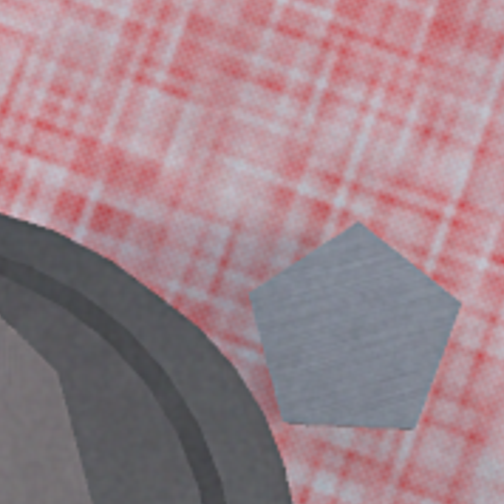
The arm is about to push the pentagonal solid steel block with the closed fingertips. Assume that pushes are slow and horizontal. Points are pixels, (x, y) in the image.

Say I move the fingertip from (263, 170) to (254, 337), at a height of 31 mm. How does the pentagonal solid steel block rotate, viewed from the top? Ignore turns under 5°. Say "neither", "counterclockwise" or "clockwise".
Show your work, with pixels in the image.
In the image, it goes mostly down.
The center of mass is at (354, 339). Projected to the push's height, it's at (353, 335).
The push's line passes left of the center of mass.
Pushing down, left of the center of mass, turns it counterclockwise.
Answer: counterclockwise
